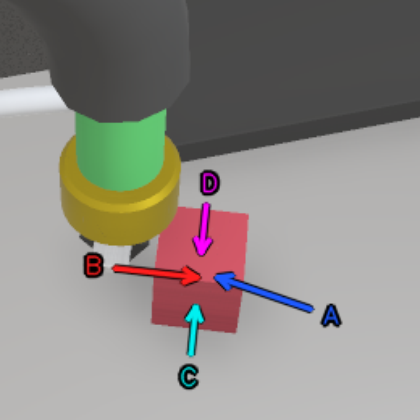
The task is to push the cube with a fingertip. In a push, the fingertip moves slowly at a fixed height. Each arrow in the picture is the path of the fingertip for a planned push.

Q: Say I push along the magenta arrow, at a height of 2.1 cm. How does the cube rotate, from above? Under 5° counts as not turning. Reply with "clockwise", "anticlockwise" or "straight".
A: straight
